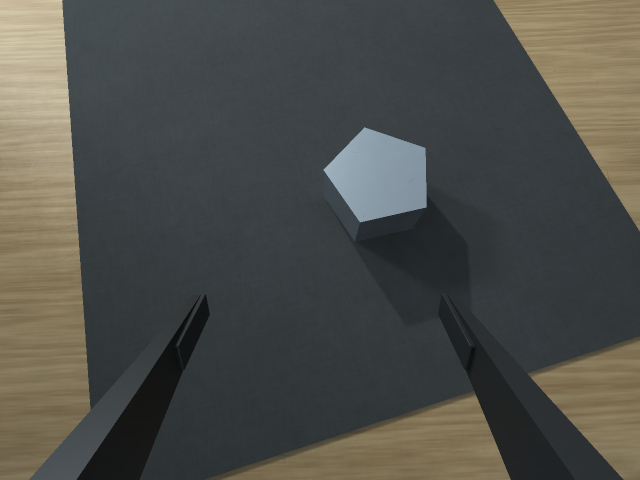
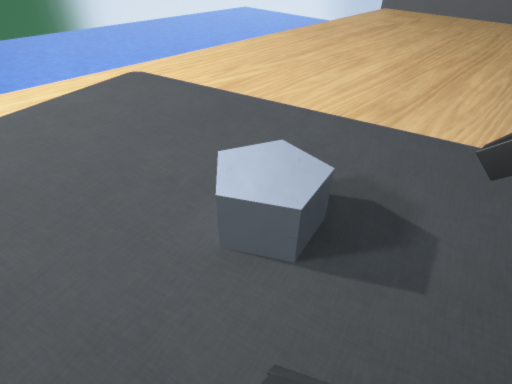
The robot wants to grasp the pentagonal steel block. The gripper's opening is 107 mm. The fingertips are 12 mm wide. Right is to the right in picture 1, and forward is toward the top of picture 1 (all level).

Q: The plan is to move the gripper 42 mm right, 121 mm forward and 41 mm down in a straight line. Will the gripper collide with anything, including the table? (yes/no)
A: no
